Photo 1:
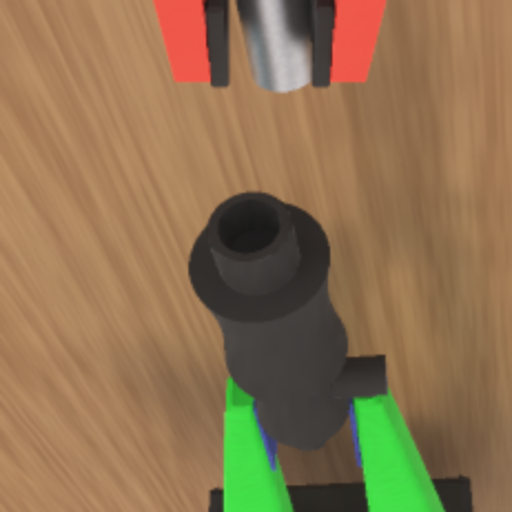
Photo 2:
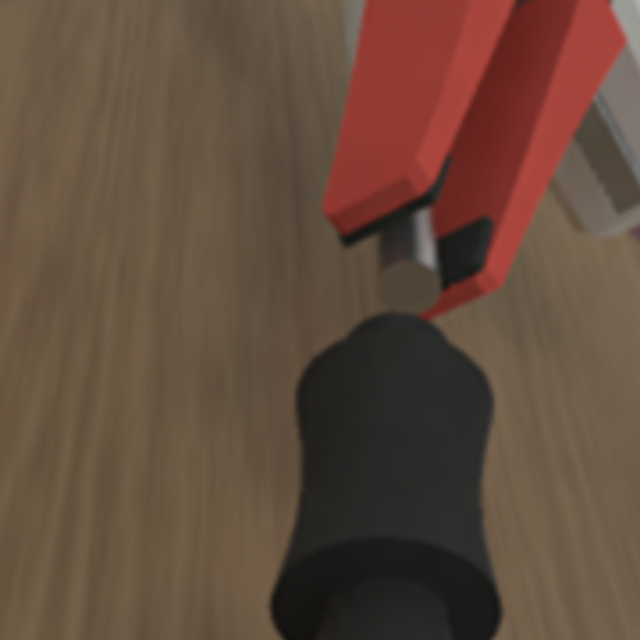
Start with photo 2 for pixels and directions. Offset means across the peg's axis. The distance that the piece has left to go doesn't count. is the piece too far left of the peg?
yes
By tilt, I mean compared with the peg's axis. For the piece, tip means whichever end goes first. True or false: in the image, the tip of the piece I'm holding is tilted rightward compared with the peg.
True
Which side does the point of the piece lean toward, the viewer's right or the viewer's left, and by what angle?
The viewer's right, 4.1°
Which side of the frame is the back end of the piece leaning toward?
Left
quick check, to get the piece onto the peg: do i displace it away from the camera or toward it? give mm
away from the camera, 9.7 mm
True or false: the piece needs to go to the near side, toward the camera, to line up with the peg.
False
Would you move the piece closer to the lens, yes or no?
No
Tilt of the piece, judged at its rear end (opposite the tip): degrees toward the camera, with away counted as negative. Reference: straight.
-3.6°
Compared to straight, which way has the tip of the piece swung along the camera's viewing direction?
Toward the camera
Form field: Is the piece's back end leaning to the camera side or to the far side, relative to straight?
The back end leans 3.6° to the far side.
